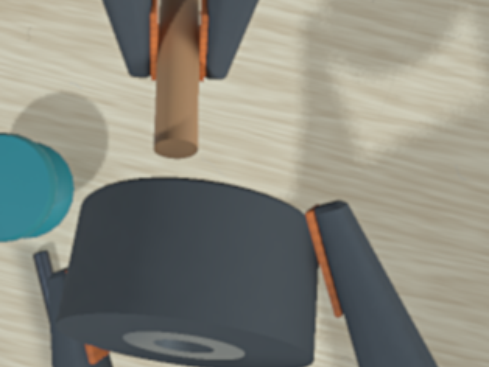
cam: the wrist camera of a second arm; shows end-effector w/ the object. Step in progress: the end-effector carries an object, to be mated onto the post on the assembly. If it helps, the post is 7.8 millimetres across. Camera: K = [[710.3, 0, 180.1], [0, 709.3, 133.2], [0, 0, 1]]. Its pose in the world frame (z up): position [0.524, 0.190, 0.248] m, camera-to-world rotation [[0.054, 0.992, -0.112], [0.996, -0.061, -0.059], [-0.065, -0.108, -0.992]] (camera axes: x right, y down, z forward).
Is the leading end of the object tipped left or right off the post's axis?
right
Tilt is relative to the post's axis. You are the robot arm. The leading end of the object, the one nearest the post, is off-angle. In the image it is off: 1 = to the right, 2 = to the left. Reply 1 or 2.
1
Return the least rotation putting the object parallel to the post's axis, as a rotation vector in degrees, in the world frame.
[-2, 0, 6]
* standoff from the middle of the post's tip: 14 mm
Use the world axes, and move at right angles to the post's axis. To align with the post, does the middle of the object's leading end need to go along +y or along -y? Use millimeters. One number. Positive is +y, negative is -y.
-4
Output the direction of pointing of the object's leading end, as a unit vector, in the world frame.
[-0.92, 0.16, -0.35]
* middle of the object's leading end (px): (199, 223)
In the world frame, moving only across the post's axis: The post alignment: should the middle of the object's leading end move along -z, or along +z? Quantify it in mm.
0 mm
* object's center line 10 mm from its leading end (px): (191, 283)
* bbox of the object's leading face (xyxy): [81, 174, 320, 260]
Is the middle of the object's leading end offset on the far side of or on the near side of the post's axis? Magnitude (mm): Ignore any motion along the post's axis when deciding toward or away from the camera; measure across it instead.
0 mm
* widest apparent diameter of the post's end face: 45 px
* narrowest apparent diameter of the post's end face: 20 px
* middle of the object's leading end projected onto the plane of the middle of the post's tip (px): (199, 148)
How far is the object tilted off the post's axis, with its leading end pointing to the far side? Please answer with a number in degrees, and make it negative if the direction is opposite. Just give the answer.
-1
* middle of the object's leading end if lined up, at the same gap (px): (173, 223)
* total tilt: 7 degrees
